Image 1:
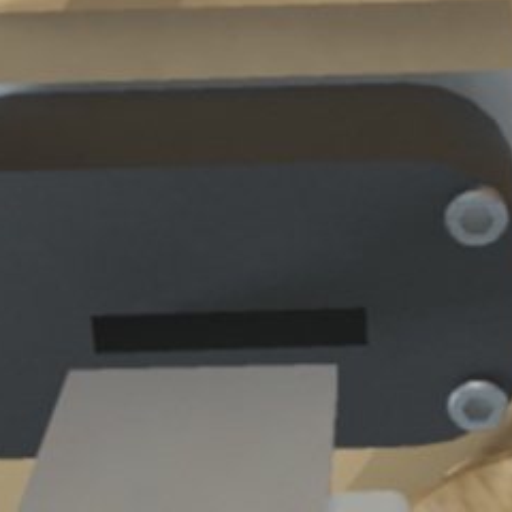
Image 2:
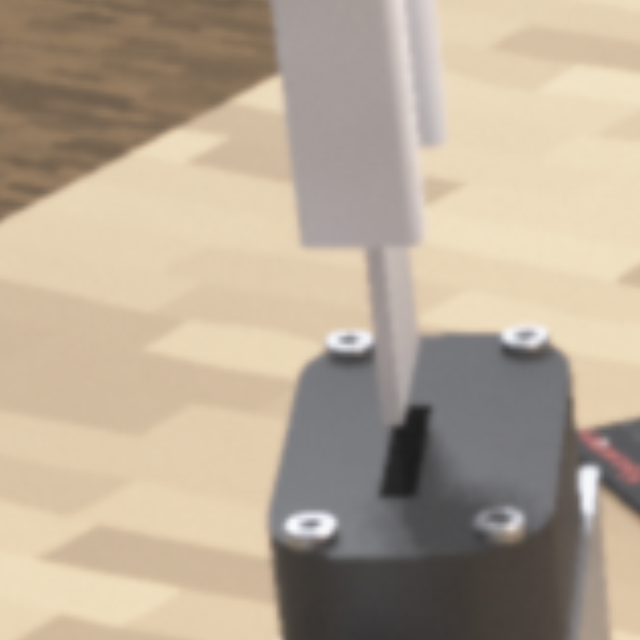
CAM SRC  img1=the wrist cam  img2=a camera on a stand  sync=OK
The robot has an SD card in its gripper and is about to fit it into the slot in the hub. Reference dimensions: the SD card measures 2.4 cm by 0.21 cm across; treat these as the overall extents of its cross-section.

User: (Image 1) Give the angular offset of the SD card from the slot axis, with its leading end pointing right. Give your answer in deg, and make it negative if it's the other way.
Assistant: 0.0
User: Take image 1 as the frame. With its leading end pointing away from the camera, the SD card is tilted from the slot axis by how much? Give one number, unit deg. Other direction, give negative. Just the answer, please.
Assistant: 0.0
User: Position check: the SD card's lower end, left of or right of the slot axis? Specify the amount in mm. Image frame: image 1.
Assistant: Left, 1 mm
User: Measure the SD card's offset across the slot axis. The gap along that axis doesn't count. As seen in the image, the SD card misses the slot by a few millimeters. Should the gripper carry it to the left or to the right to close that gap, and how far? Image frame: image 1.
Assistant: To the right, 1 mm
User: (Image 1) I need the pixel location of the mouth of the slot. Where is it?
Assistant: (230,330)
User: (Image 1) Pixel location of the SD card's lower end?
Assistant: (204,375)
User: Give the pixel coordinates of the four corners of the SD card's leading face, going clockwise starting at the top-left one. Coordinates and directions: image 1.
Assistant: (69,368), (336,363), (337,382), (72,388)
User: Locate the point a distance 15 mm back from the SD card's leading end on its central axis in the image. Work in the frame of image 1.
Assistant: (180,485)
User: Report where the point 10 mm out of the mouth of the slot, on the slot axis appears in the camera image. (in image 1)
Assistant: (217,393)
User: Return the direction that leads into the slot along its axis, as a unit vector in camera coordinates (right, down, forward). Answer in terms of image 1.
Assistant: [-0.02, -0.34, 0.94]
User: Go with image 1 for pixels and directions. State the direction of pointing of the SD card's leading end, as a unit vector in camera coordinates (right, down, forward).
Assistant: [-0.02, -0.34, 0.94]
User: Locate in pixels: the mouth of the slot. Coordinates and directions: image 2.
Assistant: (405,450)
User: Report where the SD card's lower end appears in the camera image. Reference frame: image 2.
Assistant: (401,384)
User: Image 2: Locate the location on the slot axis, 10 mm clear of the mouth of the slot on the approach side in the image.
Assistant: (397,369)
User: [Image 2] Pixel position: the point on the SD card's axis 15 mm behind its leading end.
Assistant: (388,260)
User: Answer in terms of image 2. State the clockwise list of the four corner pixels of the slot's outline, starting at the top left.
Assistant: (395,406), (432,405), (416,496), (378,498)
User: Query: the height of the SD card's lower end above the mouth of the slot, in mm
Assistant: 7 mm
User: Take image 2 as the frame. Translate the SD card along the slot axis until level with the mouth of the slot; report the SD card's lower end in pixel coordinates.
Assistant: (407,445)
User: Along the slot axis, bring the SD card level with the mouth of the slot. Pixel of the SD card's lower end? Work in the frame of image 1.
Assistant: (214,330)
